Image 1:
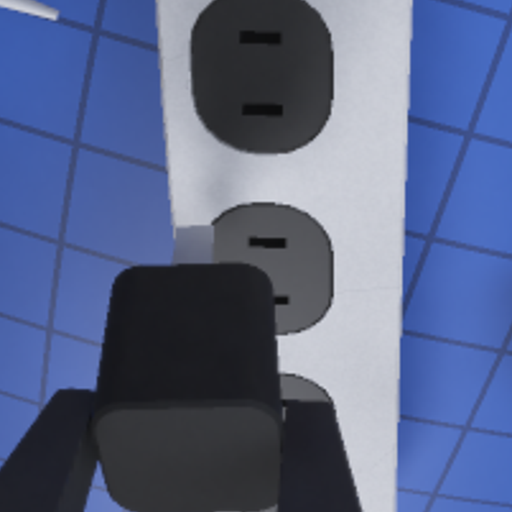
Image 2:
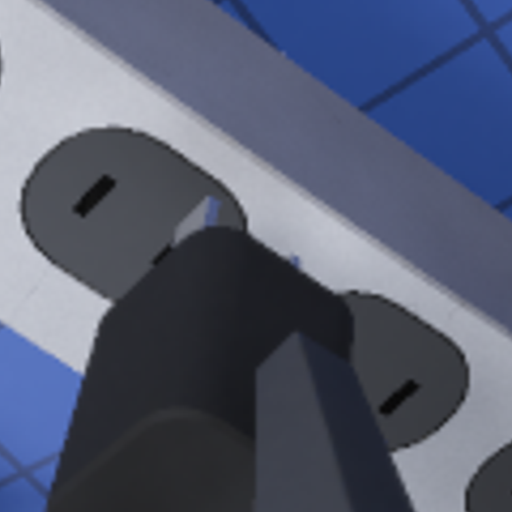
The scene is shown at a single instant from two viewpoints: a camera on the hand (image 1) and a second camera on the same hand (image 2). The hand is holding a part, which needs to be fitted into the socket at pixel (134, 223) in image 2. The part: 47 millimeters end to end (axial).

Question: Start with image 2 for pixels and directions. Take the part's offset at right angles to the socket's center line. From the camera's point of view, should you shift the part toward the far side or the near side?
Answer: The far side
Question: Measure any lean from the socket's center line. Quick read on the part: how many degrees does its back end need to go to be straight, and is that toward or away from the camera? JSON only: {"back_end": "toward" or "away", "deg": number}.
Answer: {"back_end": "toward", "deg": 4}
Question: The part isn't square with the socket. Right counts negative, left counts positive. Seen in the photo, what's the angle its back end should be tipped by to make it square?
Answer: -6°
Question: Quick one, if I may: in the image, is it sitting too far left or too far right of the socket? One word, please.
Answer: right
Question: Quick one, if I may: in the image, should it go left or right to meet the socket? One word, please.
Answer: left
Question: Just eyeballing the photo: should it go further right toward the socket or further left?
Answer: It should go further left.
